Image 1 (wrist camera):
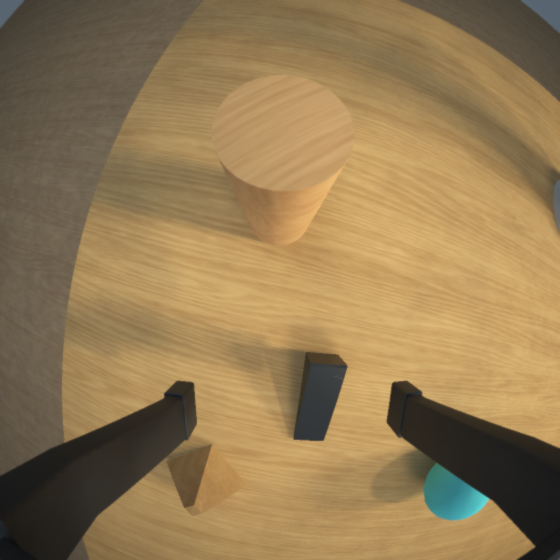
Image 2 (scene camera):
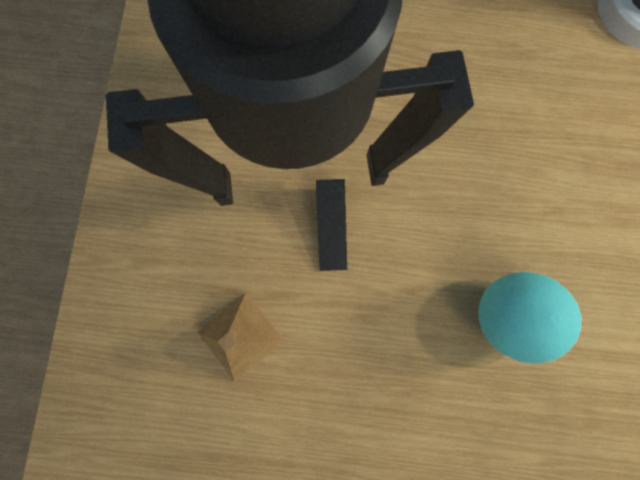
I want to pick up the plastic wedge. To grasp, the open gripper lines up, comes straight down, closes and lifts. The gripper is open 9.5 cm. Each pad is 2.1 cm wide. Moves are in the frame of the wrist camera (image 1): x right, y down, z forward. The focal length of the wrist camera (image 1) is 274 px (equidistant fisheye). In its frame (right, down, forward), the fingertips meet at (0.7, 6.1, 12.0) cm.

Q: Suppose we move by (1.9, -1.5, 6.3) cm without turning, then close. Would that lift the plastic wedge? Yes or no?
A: Yes
